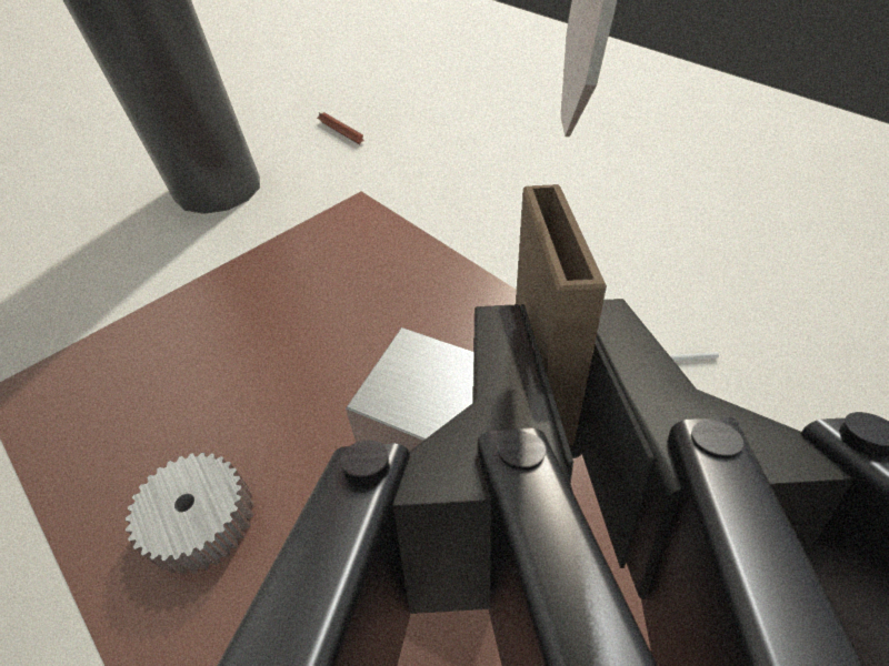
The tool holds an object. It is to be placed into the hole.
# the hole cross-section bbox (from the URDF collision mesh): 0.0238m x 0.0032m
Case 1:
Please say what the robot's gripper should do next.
Tilt the object's tail end 5° left, pivoting on its tip. Twist it 7° counterclockwise, as seen from its tail end. Move the object 1 mm right and 4 mm to the near side. Then guide it straight in.
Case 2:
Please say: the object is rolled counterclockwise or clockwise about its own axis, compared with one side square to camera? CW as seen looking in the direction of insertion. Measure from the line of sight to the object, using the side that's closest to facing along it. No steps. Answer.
counterclockwise
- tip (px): (564,126)
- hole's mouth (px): (559,227)
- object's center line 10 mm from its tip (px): (583,36)
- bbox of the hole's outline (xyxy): [532, 187, 594, 280]
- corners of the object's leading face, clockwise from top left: (560,116), (564,117), (569,137), (564,136)
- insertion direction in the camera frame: [0.04, 0.75, 0.66]
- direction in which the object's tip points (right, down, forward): [-0.05, 0.74, 0.67]
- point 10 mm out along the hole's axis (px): (568,154)
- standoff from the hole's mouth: 12 mm
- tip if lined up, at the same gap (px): (569,140)
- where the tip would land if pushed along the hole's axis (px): (555,211)
